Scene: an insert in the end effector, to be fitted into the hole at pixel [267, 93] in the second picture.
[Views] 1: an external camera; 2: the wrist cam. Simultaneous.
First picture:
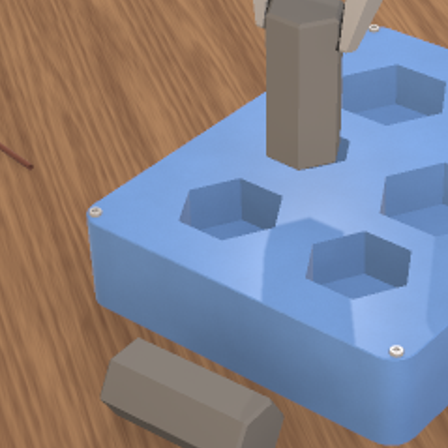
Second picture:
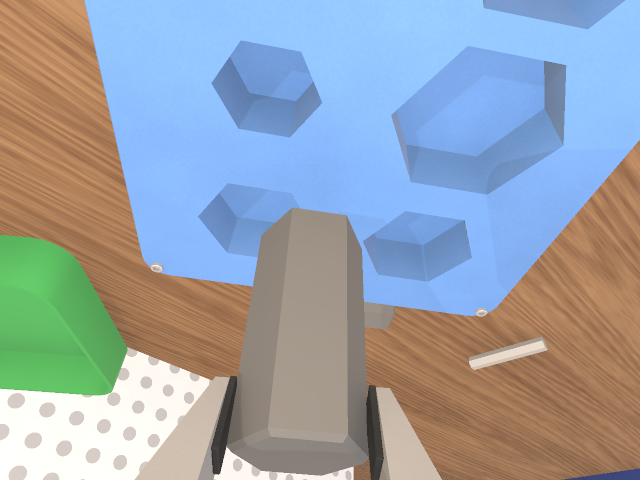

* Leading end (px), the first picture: (303,150)

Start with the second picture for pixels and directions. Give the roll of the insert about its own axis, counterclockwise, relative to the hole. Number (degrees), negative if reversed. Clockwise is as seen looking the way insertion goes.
-1
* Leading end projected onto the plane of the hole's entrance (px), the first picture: (304,199)
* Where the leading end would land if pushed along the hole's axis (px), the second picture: (316,189)
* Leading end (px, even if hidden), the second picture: (312,239)

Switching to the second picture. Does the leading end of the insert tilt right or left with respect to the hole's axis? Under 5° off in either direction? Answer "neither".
neither

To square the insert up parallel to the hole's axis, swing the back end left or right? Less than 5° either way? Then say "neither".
neither

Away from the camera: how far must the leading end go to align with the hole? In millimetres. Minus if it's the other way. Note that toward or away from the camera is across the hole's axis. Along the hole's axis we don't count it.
-31.4

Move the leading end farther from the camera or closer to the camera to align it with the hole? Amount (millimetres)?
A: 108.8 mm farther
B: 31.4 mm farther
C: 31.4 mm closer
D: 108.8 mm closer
C

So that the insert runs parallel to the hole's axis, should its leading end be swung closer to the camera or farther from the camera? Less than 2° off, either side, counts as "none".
none

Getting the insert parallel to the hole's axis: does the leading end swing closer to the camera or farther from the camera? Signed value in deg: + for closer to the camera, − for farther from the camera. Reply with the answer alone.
1
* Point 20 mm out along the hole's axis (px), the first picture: (315,105)
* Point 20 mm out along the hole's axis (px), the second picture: (256,137)
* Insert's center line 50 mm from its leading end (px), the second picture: (301,408)
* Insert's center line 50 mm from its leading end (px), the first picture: (304,31)
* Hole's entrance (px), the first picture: (315,148)

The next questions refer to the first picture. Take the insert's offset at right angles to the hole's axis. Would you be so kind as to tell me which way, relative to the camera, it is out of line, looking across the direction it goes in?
Toward the camera
